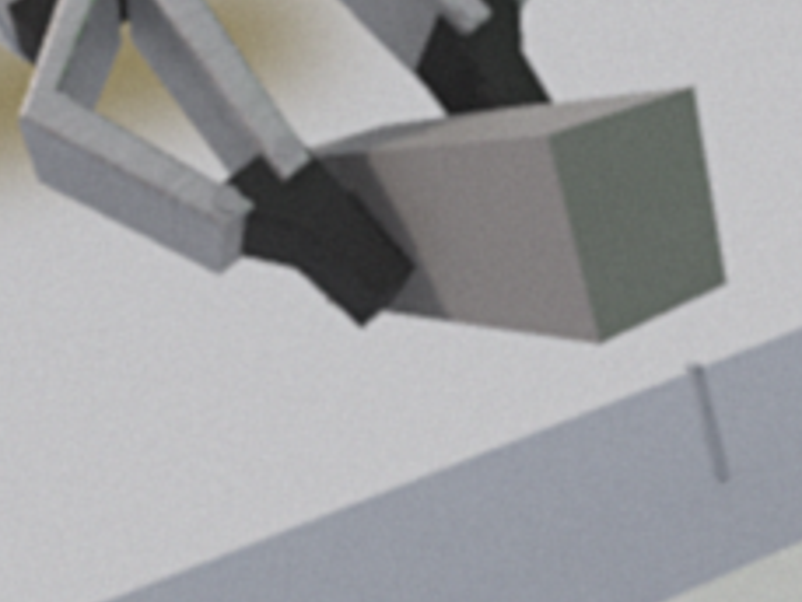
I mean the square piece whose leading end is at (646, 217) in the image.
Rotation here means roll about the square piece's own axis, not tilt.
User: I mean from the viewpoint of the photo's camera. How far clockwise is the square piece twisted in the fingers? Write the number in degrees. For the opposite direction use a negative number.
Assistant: 16.4
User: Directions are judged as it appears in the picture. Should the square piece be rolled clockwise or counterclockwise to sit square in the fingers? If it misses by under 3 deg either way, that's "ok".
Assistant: Counterclockwise
